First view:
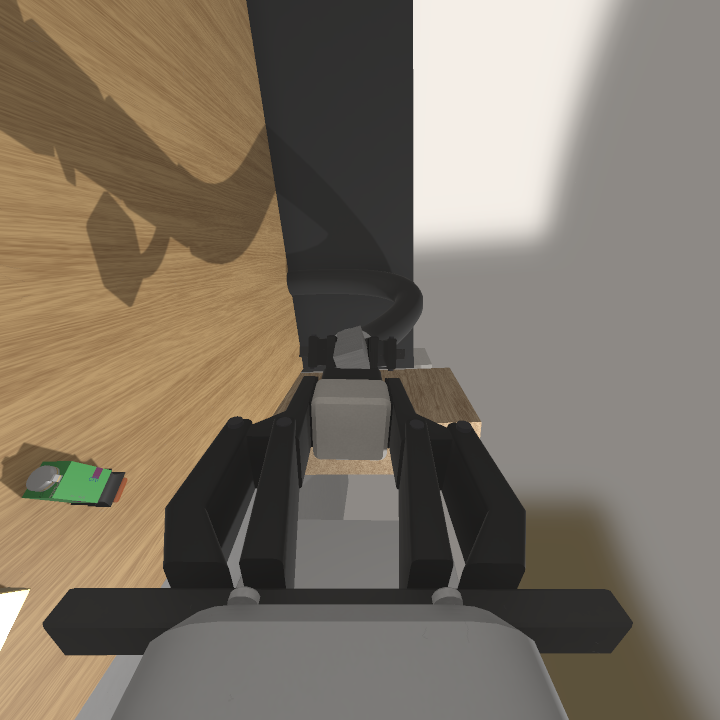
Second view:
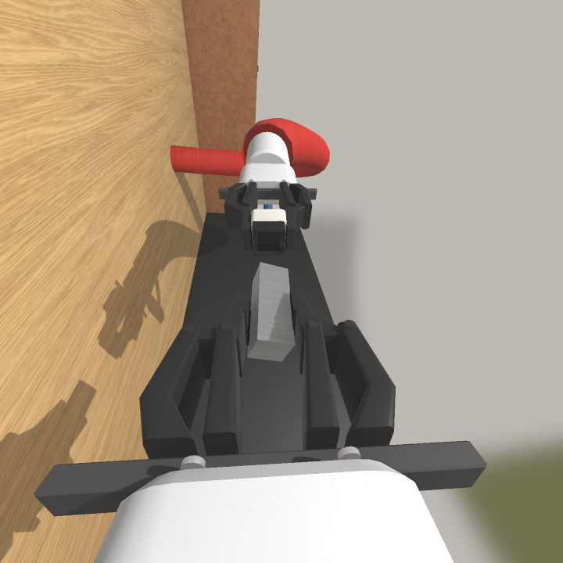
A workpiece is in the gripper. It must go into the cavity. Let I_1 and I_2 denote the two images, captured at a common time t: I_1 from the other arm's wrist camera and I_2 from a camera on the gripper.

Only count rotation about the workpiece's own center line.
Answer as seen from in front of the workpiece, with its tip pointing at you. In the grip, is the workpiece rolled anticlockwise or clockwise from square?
anticlockwise
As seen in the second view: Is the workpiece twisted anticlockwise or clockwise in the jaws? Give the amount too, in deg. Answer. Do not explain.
clockwise, 19°
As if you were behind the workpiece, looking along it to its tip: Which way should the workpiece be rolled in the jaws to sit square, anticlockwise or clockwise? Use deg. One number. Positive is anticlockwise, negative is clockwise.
19
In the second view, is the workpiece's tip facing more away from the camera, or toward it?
away
